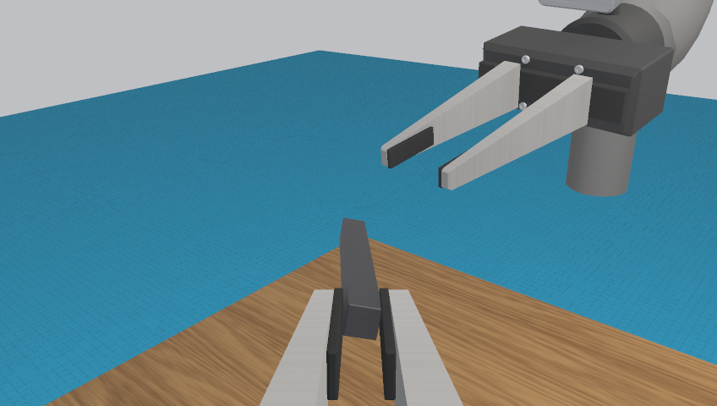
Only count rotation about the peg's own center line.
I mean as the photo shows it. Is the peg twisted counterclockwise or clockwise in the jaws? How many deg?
clockwise, 10 degrees
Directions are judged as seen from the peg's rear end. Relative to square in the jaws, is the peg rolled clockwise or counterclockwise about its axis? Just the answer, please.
clockwise
